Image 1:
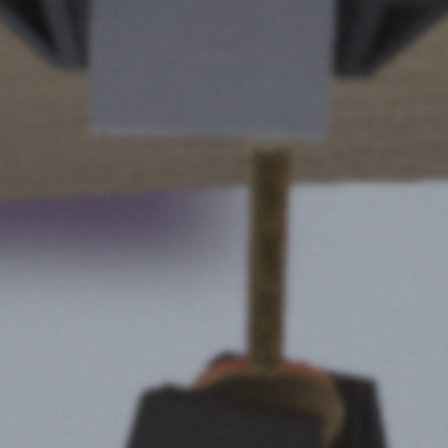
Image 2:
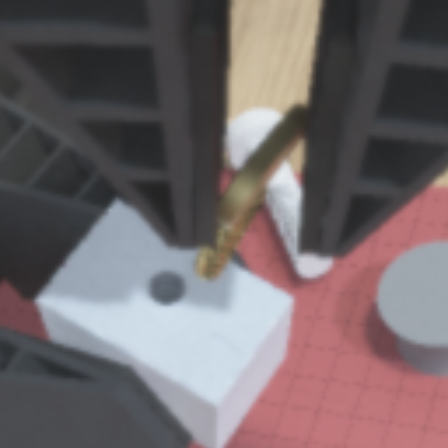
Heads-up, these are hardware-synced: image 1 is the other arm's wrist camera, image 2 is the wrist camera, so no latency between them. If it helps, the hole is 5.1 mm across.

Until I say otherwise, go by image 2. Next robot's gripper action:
Tilt the grasped item's tail end 11 deg to the left and 7 deg away from the viewer, pivoting on its tip. Move the grasped item 5 mm to the left and 1 mm toward the viewer. Then slide it straight in.
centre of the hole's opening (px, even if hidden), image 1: [222, 118]
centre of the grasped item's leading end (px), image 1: [270, 141]
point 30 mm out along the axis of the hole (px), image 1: [211, 441]
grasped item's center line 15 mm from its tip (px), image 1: [266, 288]
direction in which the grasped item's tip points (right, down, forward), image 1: [0.01, -0.83, -0.56]
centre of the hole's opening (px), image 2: [166, 288]
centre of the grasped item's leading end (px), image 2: [207, 267]
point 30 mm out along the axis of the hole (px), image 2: [154, 160]
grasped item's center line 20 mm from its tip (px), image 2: [243, 201]
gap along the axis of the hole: 2 mm
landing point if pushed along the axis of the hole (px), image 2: [208, 275]
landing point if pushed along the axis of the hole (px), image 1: [271, 116]
